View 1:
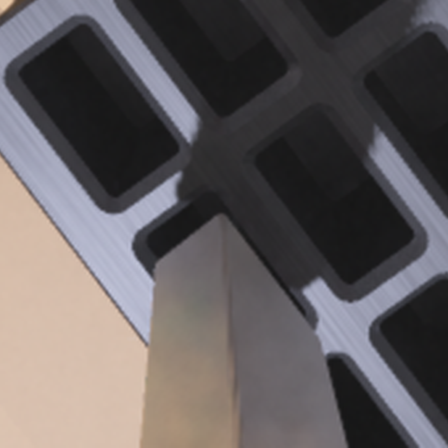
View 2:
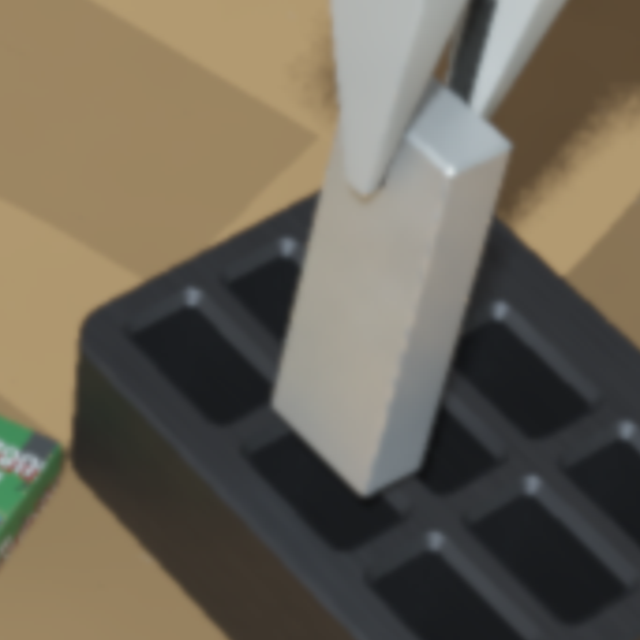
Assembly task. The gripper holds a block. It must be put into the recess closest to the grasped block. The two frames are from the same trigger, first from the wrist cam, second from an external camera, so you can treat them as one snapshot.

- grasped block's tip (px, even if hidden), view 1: [237, 302]
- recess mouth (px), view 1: [225, 283]
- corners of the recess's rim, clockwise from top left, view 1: [140, 243], [211, 191], [310, 322], [238, 373]
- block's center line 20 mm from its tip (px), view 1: [244, 369]
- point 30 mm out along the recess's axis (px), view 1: [217, 393]
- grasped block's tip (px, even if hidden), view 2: [344, 437]
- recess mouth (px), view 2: [325, 479]
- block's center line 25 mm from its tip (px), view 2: [370, 338]
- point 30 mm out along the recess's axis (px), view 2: [344, 369]
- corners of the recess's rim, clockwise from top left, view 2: [246, 448], [310, 413], [406, 510], [341, 547]
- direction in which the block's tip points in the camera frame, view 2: [-0.08, 0.63, 0.77]
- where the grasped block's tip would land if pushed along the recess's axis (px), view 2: [338, 471]
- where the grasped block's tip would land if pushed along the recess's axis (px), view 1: [239, 272]

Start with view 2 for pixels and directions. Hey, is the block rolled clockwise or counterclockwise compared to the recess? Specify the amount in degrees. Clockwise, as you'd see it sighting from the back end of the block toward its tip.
0°

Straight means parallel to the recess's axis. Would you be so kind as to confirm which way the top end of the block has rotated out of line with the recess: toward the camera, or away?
Away

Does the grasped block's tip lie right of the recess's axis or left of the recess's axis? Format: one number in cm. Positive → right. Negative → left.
0.2

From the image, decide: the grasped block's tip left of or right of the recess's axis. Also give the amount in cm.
0.2 cm right

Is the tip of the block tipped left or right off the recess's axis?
left

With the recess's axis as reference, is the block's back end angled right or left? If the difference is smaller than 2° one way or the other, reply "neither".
right

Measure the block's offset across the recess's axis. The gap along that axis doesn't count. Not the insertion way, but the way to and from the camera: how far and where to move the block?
2 mm closer to the camera

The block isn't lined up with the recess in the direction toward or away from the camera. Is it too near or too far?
Too far
